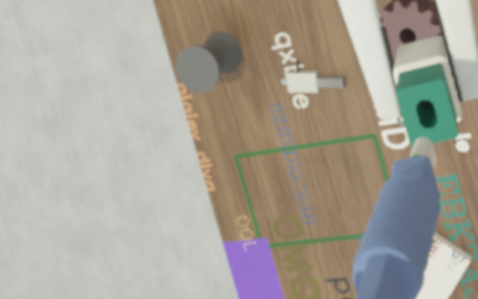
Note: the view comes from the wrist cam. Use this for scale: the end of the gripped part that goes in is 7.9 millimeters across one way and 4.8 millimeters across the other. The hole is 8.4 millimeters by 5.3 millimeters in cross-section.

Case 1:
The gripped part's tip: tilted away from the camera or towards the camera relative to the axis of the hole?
Towards
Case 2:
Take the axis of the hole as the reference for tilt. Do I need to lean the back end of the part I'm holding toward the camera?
Yes.
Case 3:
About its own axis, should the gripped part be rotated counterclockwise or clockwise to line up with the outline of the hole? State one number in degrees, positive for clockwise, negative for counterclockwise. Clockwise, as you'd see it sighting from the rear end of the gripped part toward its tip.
-0.1
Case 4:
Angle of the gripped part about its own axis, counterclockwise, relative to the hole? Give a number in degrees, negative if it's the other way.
-0.1
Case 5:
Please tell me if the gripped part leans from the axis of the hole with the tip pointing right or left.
Right
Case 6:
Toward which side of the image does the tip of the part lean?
Right
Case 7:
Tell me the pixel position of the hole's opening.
(426, 114)
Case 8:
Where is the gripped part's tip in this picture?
(425, 152)
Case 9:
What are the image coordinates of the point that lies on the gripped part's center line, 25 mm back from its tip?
(410, 200)
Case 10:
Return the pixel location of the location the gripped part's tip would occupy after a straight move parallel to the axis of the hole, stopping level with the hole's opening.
(426, 114)
